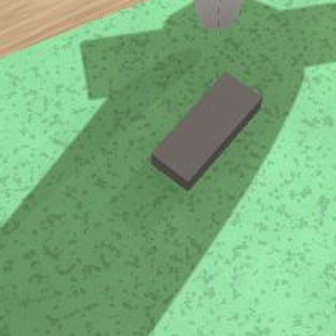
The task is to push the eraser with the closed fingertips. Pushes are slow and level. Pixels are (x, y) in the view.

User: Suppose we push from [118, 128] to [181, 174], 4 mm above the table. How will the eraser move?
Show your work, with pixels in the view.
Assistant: In the view, it goes mostly right.
The center of mass is at [206, 130].
The push's line passes below the center of mass.
Pushing right, below the center of mass, turns it counterclockwise.
Answer: It slides, and turns counterclockwise by about 35° (seen from above).
